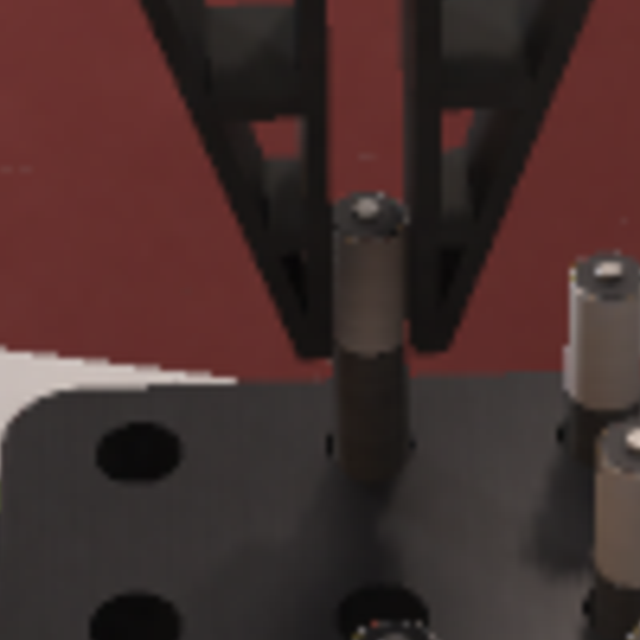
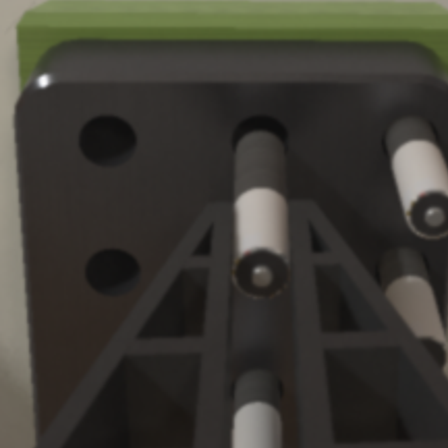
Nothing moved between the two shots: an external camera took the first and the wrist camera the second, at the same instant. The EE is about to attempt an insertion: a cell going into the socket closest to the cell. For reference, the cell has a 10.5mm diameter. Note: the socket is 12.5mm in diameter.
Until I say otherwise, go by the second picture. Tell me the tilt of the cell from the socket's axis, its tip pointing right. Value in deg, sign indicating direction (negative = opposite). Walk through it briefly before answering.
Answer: Tip at (260, 152)
30 mm back along its center line: (261, 229)
If it were straight, that would be at (261, 229)
The difference has a component of 0.0 px left
At about 5.34 px/mm, that's 0.0 / 5.34 = 0.0 mm
Its tail end leans asin(0.0 / 30) = 0° that way
So: 0

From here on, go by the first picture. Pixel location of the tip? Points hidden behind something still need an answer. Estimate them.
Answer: (371, 457)

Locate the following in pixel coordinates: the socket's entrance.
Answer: (370, 444)

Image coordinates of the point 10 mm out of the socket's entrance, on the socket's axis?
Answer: (369, 392)

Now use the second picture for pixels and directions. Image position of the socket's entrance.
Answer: (260, 141)

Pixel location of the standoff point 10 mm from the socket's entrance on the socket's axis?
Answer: (260, 163)

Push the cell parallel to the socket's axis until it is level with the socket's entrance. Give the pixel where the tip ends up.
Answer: (260, 151)

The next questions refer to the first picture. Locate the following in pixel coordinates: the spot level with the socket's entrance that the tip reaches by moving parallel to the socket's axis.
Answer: (371, 457)

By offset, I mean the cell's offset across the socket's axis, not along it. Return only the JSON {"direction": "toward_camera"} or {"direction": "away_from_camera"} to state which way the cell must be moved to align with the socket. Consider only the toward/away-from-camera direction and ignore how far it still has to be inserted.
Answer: {"direction": "away_from_camera"}

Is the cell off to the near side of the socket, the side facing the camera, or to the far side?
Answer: near
